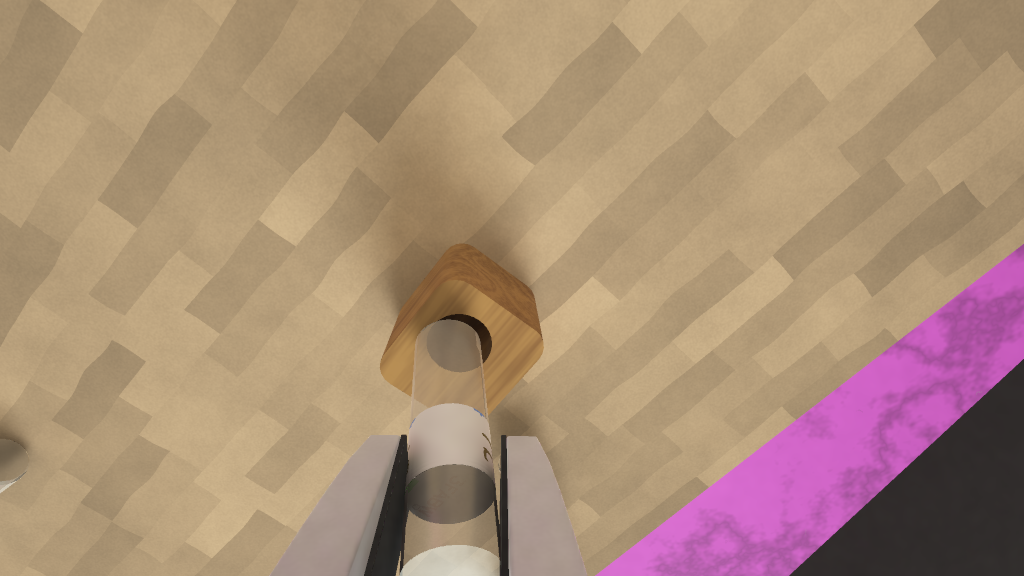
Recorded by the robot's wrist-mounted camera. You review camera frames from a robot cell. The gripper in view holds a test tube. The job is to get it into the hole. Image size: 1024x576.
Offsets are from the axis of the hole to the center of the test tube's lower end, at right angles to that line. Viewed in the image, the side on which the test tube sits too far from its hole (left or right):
Left
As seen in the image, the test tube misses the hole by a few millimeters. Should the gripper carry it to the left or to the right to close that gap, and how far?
To the right, 2.8 mm
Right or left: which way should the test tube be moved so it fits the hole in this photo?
right
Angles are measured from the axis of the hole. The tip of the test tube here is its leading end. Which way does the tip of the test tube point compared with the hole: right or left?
Left
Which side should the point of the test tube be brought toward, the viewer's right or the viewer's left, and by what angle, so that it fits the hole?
The viewer's right, 6°
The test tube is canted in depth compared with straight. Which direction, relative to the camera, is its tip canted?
Toward the camera
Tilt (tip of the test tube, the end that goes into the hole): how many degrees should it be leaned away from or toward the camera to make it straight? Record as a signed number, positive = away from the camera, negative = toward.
9°
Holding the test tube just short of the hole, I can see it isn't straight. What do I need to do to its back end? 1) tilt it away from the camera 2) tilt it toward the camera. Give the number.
2
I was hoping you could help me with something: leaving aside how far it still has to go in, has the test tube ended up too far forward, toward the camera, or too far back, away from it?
forward
